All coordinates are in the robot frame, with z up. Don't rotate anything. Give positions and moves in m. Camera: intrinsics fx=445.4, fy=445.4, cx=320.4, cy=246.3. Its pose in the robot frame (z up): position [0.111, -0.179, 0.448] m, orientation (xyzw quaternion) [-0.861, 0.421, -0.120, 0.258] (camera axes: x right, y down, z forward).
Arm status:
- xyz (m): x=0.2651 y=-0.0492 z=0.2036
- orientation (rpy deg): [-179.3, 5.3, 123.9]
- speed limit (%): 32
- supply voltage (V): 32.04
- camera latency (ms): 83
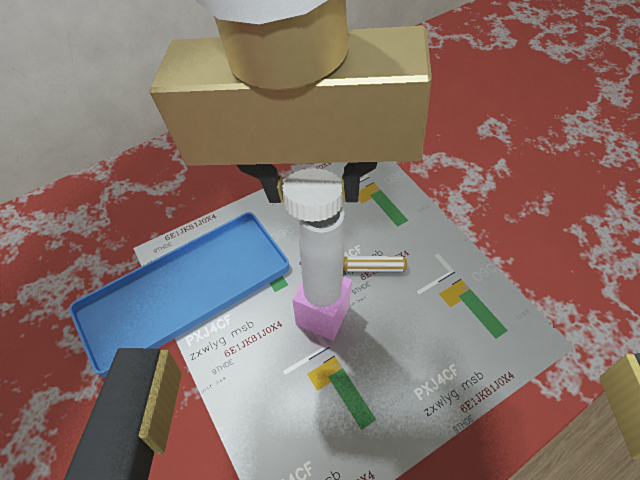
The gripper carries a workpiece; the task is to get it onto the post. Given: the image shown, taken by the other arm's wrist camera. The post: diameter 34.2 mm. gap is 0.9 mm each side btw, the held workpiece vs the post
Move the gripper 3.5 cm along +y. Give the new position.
x=0.2651 y=-0.0142 z=0.2036

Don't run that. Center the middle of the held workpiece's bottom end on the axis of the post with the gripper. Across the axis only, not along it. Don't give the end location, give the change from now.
x=0.0055 y=-0.0030 z=0.0000

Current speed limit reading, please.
32%
